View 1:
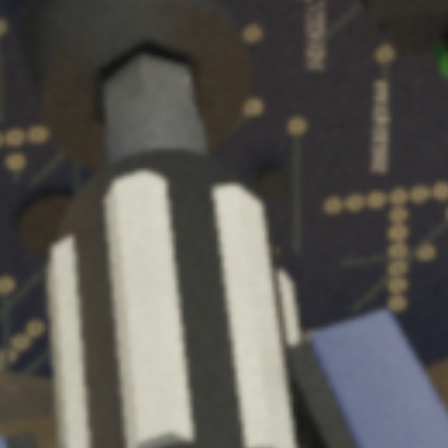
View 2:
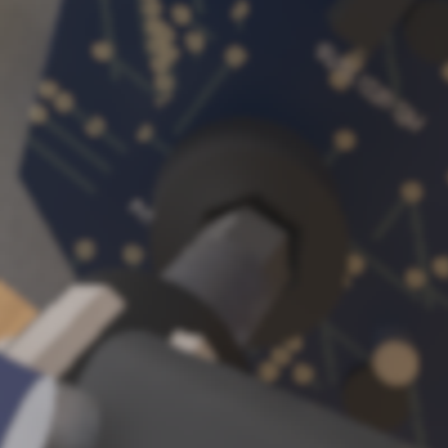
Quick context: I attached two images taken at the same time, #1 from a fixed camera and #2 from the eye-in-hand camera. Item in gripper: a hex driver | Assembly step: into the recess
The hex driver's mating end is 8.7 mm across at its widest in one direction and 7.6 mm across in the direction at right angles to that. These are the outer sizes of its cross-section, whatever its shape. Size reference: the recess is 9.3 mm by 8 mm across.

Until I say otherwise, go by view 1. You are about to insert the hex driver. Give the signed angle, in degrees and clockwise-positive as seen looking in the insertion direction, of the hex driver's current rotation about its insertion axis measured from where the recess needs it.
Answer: -9.5°
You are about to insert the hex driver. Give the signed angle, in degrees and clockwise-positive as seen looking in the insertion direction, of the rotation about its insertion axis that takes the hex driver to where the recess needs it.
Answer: +9.5°
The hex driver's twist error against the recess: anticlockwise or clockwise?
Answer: The twist error is anticlockwise.
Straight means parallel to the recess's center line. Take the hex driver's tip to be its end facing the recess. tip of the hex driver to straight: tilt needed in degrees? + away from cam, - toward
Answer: -14.6°
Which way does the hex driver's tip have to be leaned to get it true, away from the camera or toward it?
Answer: Toward
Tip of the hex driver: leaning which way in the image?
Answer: Right
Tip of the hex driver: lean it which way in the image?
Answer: Left
